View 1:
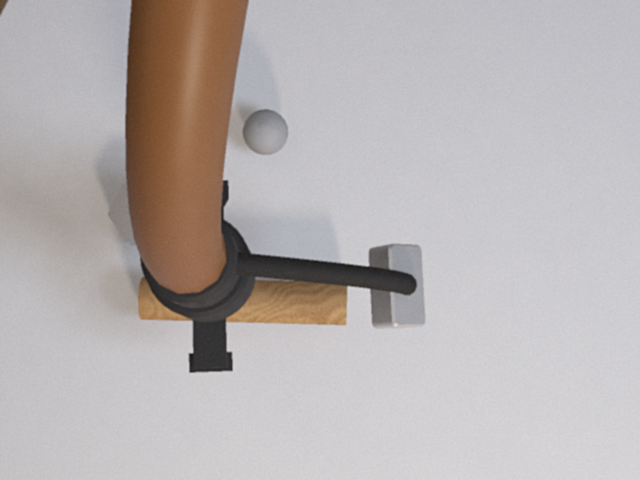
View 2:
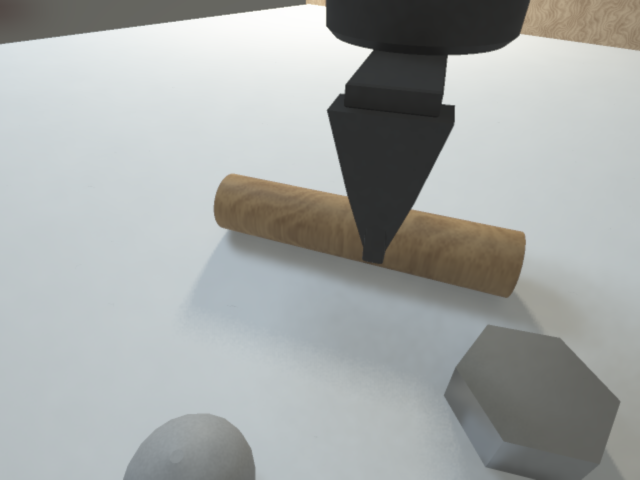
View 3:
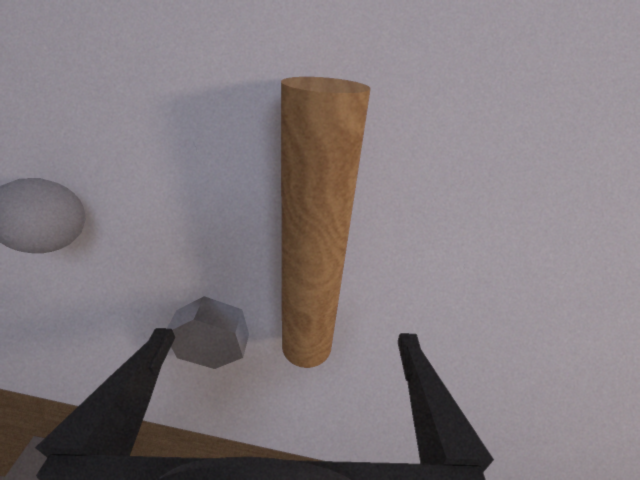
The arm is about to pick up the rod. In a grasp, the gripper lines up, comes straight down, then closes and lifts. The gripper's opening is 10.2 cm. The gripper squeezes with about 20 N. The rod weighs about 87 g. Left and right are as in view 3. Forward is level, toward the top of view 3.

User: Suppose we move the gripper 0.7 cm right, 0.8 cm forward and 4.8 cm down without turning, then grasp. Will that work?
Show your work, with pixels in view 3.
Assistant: Open fingertips: (217, 254) and (397, 257)
Their height above the table: 1.0 cm
Way in: clear.
The fingers overlap it by 2.4 cm from their tips.
Width at the pads: 3.4 cm
Once gripped, the pads press on it about 5° from head-on.
Weight: about 87 g
Center of mass: (313, 252), 0.8 cm horizontally from the middle of where it's gripped
The pads can hold that.
Answer: Yes

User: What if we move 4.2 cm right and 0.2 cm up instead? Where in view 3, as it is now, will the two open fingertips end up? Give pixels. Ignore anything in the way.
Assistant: (265, 337) and (493, 342)
